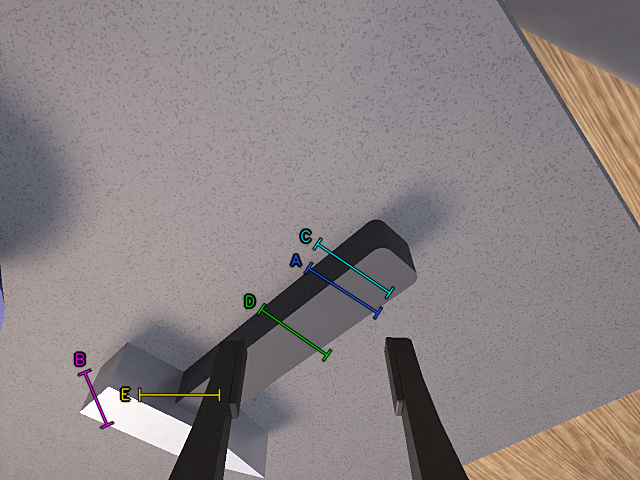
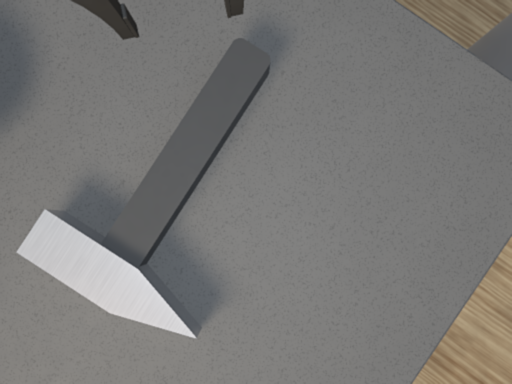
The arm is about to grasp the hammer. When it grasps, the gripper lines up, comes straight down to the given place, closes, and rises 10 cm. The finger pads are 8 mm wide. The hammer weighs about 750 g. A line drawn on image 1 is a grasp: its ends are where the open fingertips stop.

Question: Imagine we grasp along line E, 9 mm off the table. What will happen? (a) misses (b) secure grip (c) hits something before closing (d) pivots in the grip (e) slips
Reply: c
